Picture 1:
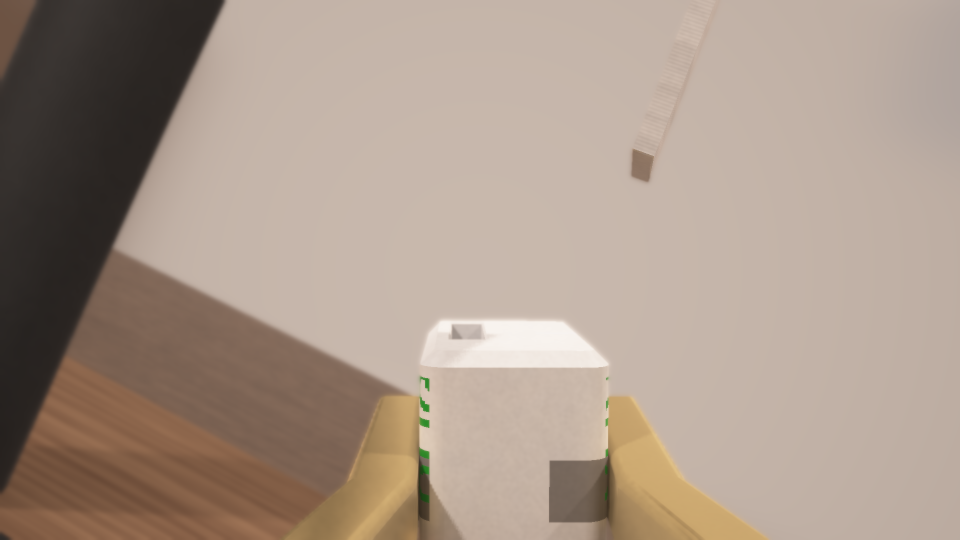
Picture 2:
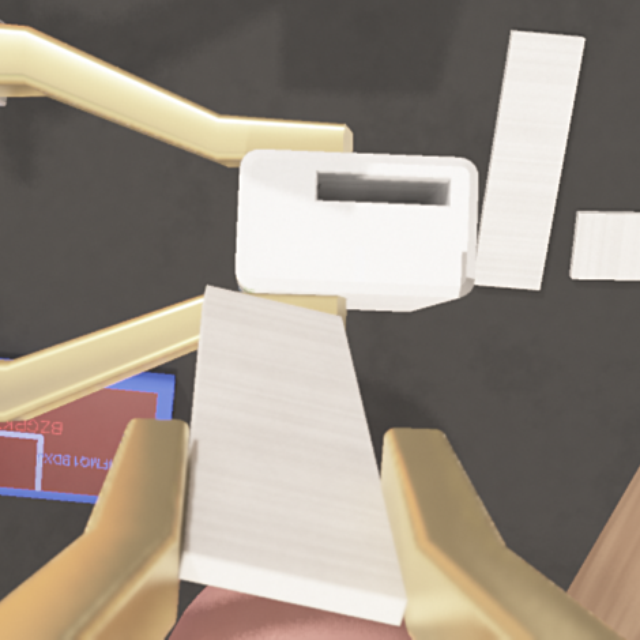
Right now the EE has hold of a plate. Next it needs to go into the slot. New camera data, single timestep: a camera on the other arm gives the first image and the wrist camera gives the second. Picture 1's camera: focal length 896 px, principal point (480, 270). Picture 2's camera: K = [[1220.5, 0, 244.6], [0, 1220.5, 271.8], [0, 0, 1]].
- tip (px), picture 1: (640, 168)
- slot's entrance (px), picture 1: (467, 330)
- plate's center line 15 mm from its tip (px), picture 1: (682, 63)
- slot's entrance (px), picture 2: (384, 189)
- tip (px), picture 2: (272, 309)
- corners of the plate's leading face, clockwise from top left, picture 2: (207, 284), (341, 316), (336, 333), (202, 301)
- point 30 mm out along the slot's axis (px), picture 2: (405, 162)
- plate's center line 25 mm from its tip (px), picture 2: (276, 369)
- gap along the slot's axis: 24.0 mm
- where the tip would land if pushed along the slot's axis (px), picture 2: (269, 314)
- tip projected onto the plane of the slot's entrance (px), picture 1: (638, 346)
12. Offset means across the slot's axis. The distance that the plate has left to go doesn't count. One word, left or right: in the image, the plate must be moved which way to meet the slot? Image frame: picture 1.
left
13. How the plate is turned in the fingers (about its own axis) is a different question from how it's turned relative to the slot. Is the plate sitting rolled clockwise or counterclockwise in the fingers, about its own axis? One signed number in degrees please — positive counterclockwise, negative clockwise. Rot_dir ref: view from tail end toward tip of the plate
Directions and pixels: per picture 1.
-11
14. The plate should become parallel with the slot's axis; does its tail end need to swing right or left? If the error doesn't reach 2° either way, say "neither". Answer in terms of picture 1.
left
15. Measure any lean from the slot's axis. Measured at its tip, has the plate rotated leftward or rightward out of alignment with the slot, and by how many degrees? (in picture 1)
Leftward, 21°
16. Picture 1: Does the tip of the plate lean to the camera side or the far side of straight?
It leans to the camera side, by 4°.
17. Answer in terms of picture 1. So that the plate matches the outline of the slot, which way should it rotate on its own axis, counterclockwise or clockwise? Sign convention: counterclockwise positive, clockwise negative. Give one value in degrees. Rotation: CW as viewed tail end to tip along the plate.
11
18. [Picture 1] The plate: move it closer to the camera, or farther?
Farther
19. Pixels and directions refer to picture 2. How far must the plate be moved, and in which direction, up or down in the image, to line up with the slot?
22.0 mm up
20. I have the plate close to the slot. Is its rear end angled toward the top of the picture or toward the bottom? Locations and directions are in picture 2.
Bottom
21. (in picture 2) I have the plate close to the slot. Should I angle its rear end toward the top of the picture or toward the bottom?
Top
